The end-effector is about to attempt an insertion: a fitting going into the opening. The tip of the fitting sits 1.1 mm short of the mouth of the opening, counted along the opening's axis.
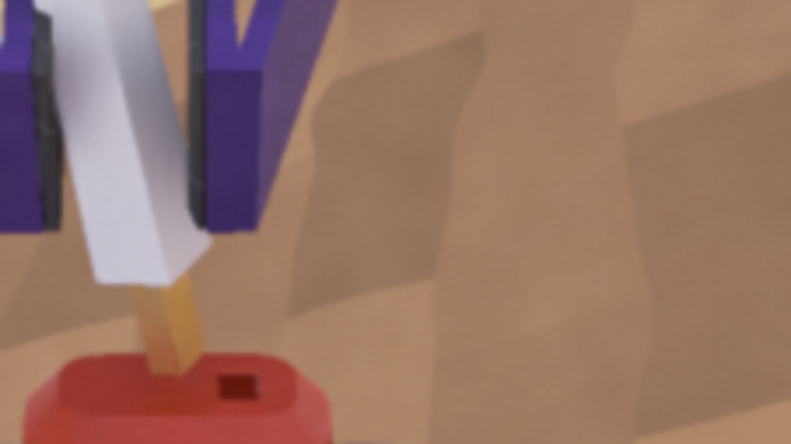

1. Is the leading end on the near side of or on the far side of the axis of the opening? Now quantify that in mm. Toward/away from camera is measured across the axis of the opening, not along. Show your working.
Leading end at (178, 362), opening at (237, 385)
Gap along the axis ≈ 1.1 mm
Pushed straight in, it lands at (178, 375)
Its miss has a component of 10.0 px to the far side
Scale that way ≈ 6.57 px/mm
Offset = 10.0 / 6.57 = 1.5 mm
So: 1.5 mm to the far side
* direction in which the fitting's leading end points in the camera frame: [0.22, 0.84, 0.49]
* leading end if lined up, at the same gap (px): (238, 372)
